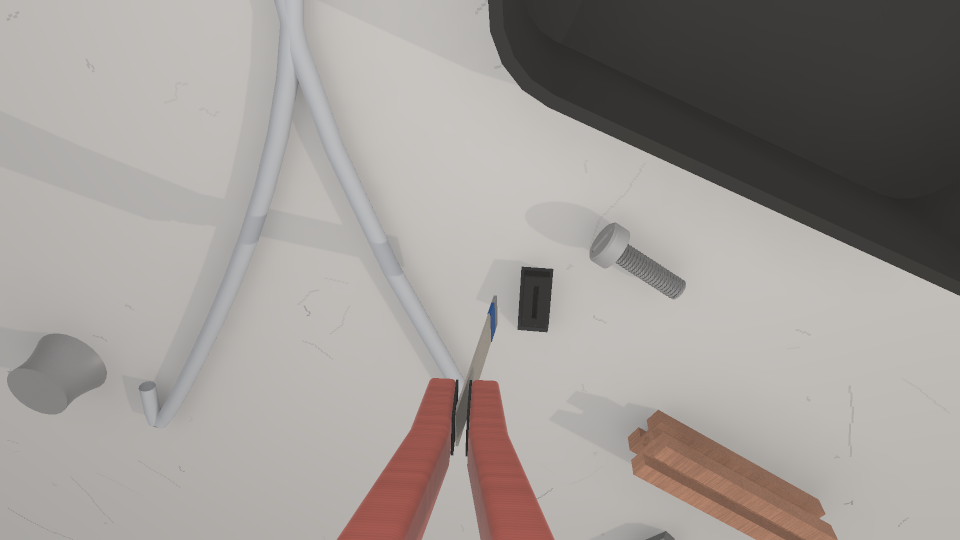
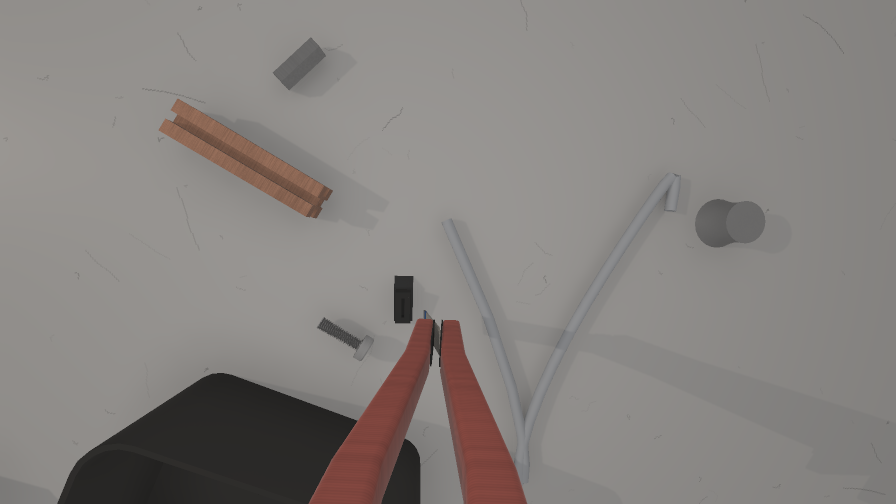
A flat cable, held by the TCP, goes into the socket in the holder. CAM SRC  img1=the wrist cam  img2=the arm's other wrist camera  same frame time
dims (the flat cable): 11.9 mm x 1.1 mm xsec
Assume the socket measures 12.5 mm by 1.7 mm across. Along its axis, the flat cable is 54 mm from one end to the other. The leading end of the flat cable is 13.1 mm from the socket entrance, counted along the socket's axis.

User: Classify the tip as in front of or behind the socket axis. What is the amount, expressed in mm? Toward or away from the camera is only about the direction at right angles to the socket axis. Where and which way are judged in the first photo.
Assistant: 0.8 mm in front
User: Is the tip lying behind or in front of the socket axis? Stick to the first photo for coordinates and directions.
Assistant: in front
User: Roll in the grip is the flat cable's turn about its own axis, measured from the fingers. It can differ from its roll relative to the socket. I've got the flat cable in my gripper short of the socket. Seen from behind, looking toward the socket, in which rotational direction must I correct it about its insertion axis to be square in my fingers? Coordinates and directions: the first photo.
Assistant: Clockwise
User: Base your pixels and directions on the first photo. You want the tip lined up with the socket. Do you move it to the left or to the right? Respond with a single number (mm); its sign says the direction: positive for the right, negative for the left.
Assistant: +13.4
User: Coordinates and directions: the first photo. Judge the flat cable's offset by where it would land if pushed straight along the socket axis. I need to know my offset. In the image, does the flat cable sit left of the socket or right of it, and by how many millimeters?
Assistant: Left of it, 13.4 mm
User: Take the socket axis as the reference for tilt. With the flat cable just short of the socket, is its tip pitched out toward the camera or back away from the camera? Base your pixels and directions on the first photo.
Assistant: Out toward the camera
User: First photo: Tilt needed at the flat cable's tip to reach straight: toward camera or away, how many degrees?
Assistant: Away, 15°
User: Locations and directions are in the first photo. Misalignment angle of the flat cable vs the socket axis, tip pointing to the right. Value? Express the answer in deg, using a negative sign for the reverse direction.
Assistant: +5
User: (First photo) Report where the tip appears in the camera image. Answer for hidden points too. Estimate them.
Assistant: (495, 309)
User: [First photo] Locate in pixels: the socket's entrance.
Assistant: (534, 302)
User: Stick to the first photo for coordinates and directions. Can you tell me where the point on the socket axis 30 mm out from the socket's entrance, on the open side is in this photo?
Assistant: (533, 338)
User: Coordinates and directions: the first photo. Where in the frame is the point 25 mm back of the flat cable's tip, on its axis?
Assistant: (479, 358)
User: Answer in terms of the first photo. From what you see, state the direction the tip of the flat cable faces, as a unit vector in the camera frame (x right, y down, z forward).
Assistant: [0.22, -0.54, 0.81]
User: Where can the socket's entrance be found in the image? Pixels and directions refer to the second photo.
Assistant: (402, 308)
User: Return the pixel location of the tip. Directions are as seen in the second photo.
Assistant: (424, 320)
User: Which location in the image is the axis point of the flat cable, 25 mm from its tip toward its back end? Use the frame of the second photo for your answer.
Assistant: (430, 328)
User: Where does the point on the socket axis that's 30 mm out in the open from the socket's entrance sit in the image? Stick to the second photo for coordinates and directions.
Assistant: (399, 330)
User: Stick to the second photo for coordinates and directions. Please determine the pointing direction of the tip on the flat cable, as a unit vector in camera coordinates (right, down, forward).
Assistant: [-0.19, 0.02, 0.98]
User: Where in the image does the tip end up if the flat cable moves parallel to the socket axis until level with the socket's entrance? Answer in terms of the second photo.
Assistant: (424, 311)
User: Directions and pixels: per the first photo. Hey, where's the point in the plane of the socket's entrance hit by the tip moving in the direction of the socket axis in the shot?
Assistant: (498, 295)
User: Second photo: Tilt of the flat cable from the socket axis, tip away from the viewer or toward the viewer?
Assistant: away
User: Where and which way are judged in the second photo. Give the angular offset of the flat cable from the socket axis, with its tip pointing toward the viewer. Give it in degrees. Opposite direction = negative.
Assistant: -15
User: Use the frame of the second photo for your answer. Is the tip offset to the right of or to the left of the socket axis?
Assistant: right
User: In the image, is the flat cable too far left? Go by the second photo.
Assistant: No
